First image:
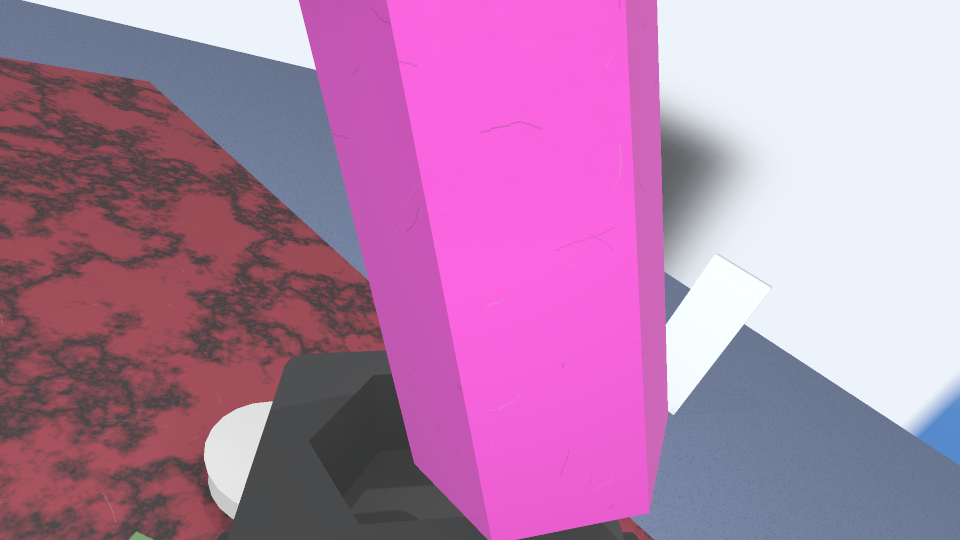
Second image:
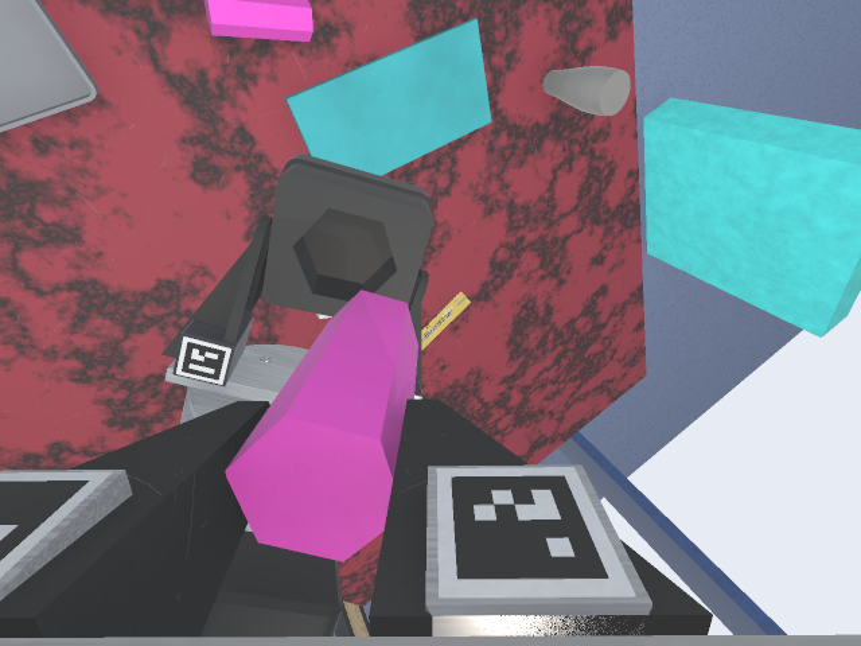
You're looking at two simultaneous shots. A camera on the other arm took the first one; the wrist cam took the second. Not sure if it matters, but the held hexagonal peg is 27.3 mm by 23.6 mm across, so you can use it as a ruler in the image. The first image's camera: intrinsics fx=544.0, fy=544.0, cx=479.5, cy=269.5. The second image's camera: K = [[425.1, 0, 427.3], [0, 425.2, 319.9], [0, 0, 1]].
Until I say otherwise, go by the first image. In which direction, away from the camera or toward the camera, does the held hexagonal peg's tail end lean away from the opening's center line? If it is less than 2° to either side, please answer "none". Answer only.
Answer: Away
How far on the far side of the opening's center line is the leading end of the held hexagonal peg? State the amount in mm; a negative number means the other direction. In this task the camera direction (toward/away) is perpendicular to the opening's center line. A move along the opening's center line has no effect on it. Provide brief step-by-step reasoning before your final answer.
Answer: The first image: tip at [542, 438], opening at [425, 434]
The second image: tip at [374, 333], opening at [346, 259]
Let g be the gap along the axis, d the offset away from the first image's camera, and s the offset to the right in the first image
s ≈ 14.0 mm
In the first image it looks -1.1 mm out along the axis: 0.72 g + 0.69 d - 0.09 s = -1.1
In the second image it looks 20.1 mm out along the axis: 0.34 g - 0.92 d + 0.18 s = 20.1
Solving: g = 13.7 mm, d = -14.1 mm
So: -14.1
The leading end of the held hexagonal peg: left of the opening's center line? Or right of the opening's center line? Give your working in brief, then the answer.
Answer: Tip at [542, 438], opening at [425, 434]
Gap along the axis ≈ 13.6 mm
Pushed straight in, it lands at [532, 525]
Its miss has a component of 109.6 px right
Scale that way ≈ 7.81 px/mm
Offset = 109.6 / 7.81 = 14.0 mm
So: Right
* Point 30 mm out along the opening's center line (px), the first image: [420, 237]
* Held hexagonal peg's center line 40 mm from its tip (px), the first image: [486, 27]
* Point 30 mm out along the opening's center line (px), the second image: [340, 301]
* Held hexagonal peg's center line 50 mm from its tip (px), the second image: [339, 429]
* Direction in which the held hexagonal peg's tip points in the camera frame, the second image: [0.01, -0.33, 0.94]
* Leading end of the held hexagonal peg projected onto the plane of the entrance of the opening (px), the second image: [373, 312]
